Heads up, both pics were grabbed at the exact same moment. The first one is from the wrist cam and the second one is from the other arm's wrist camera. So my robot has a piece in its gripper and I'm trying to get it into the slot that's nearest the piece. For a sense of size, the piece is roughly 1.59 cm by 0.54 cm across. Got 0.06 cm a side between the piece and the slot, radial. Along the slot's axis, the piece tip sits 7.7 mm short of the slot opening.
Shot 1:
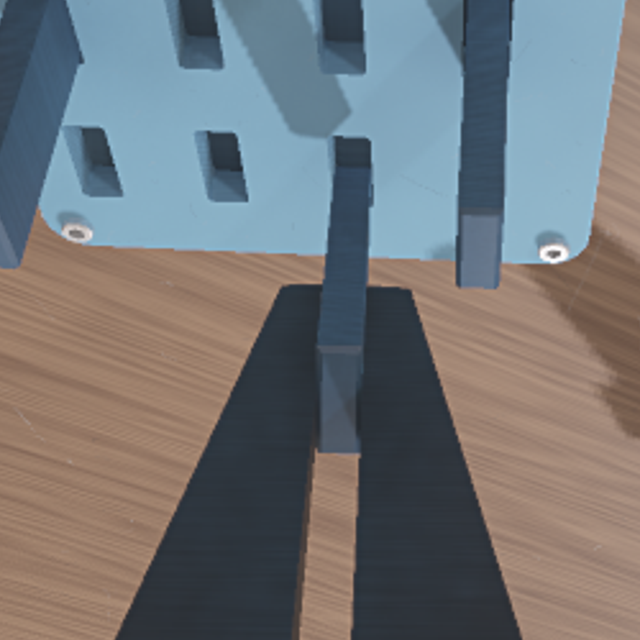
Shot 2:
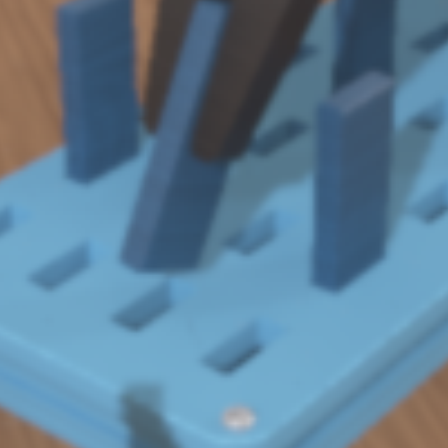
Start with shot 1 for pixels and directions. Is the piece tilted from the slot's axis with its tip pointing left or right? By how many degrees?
Left, 1.2°
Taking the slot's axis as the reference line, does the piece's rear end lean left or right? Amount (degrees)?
Right, 1.2°
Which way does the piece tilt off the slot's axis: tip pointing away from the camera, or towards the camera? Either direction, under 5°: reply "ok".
Away
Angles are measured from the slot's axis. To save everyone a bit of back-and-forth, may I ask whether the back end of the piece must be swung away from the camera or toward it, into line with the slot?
Away
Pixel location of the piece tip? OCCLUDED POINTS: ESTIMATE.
(351, 213)
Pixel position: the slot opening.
(351, 173)
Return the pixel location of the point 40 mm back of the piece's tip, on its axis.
(340, 373)
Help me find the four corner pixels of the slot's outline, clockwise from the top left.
(326, 135), (370, 137), (374, 208), (333, 206)
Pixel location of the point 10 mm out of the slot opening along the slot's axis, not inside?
(345, 226)
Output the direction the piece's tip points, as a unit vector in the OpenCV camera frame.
[-0.02, -0.48, 0.87]
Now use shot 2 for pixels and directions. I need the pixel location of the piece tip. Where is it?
(157, 267)
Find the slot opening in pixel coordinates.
(154, 303)
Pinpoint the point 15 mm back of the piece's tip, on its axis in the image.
(183, 185)
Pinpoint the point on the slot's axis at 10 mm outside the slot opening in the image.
(152, 254)
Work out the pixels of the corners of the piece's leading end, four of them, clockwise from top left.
(119, 263), (175, 259), (194, 270), (138, 274)
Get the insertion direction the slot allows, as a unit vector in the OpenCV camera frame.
[-0.03, 0.82, 0.57]
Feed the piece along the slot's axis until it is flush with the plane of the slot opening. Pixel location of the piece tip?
(158, 304)
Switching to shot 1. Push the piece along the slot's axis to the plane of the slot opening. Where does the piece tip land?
(356, 172)
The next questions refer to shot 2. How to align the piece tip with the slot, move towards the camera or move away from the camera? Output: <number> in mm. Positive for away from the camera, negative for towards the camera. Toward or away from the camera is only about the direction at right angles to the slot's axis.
0.4
